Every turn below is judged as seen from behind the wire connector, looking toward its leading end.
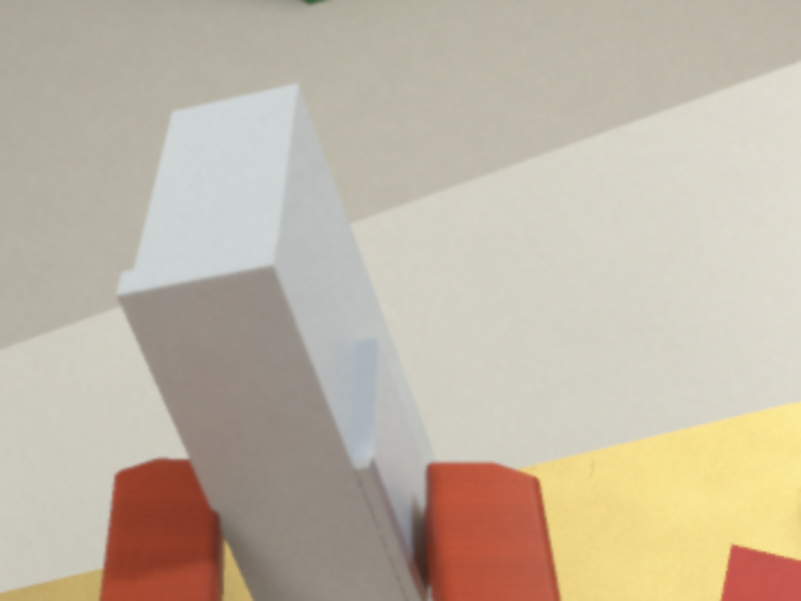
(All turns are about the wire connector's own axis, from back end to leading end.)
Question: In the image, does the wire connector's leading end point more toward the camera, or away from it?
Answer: away
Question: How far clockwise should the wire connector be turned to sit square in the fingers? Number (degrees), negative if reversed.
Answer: +16.9
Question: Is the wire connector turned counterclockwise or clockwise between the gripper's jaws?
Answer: counterclockwise
